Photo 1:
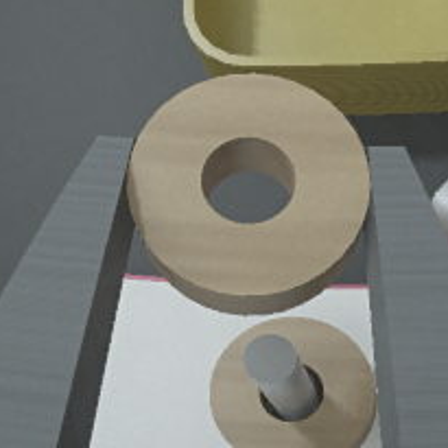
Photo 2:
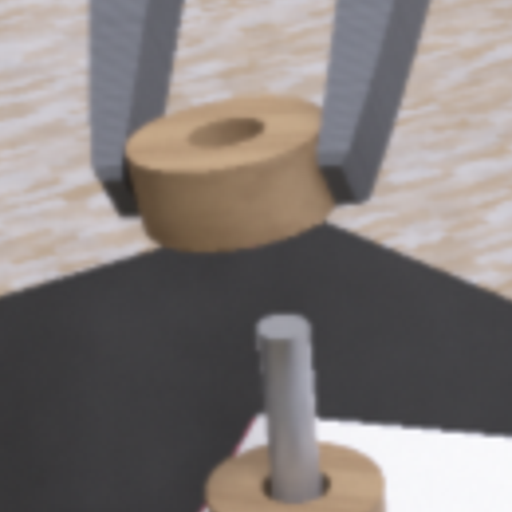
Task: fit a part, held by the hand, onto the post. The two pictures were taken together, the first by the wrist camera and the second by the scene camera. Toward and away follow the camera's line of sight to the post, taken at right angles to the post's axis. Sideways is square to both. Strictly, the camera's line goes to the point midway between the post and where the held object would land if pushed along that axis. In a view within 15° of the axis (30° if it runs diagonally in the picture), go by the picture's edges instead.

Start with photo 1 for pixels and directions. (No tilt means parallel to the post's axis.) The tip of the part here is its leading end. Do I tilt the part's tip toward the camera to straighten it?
Yes.
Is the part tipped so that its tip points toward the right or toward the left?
Its tip points toward the left.
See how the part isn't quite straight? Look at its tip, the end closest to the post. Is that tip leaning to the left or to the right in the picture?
Left
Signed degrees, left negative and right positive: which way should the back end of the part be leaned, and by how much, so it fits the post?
-5°
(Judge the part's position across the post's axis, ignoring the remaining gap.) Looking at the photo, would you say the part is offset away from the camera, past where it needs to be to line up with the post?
Yes
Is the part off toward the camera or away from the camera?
away from the camera
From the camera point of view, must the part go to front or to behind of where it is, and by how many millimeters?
To front, 14.7 mm
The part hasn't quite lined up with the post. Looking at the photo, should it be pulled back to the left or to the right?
It should be pulled back to the left.
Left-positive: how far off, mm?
-7.8 mm
